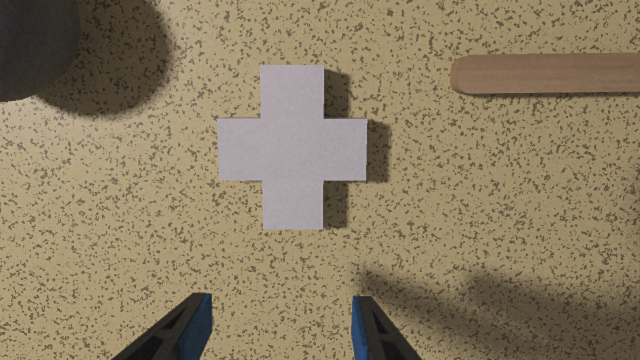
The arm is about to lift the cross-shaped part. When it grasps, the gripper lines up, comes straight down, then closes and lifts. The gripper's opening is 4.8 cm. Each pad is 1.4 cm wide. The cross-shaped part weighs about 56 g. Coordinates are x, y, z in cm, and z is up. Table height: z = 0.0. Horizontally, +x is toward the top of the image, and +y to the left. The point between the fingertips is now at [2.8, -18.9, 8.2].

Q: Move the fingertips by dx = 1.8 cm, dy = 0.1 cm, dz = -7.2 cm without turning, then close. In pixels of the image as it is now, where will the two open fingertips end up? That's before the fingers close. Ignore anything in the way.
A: [243, 209] and [339, 211]

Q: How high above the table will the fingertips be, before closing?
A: 1.1 cm

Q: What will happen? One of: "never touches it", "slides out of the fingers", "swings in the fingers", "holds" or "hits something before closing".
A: holds
